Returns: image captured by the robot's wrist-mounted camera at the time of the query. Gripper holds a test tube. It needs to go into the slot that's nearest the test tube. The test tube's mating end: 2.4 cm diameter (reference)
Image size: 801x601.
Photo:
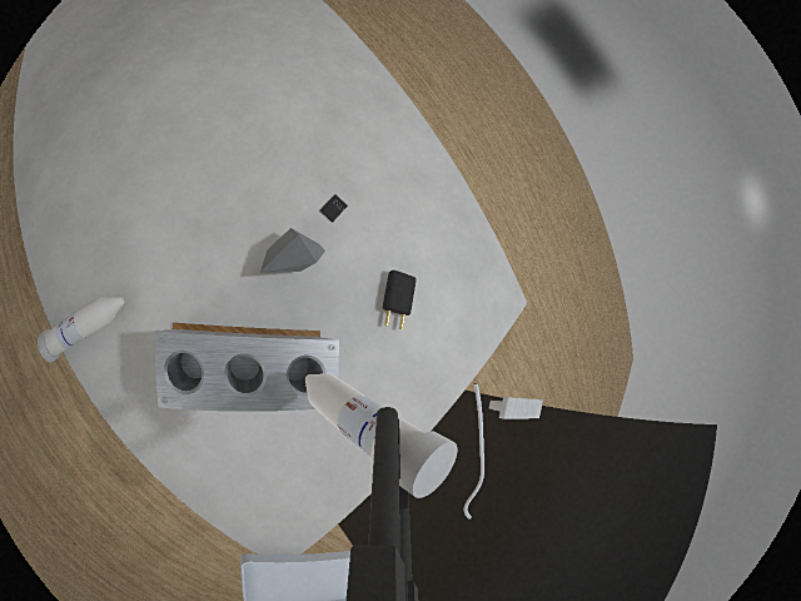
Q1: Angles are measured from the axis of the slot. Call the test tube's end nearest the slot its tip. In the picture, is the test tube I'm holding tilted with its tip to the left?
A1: Yes

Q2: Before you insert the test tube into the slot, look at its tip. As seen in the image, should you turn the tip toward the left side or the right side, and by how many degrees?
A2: The right side, 13 degrees

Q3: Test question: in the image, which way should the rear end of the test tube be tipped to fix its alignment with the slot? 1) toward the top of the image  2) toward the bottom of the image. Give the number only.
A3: 1
